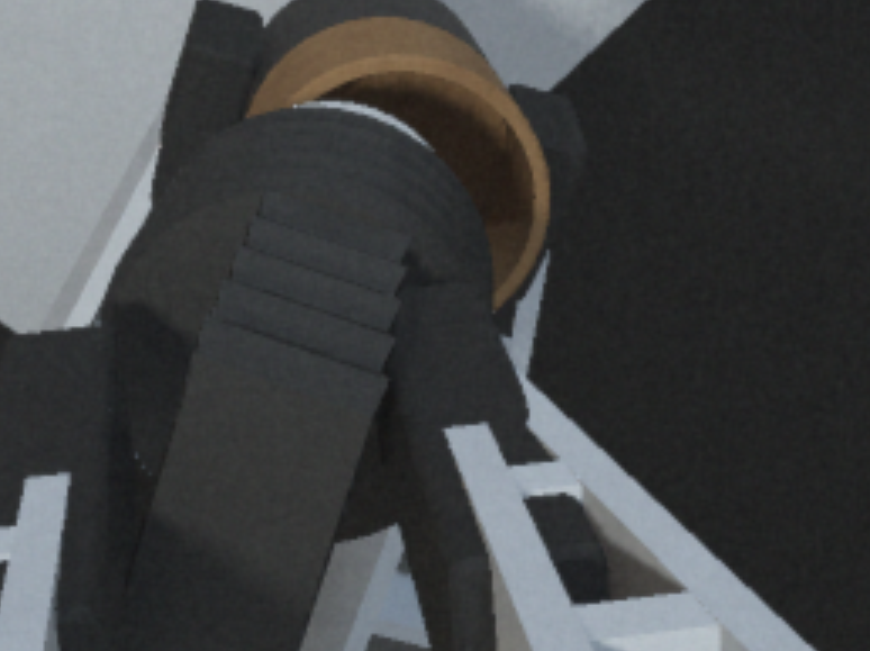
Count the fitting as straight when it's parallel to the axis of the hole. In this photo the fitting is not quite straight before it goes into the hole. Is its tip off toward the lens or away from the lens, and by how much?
Away from the lens, 4°

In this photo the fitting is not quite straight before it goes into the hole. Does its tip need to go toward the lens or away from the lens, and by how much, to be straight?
Toward the lens, 4°

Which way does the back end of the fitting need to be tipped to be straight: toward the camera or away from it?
The back end needs to be tipped away from the camera.

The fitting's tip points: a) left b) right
b

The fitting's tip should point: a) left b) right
a

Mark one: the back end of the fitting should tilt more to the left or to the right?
right

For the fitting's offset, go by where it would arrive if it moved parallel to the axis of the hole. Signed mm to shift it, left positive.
-6.1 mm

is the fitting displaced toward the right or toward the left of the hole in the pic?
toward the left
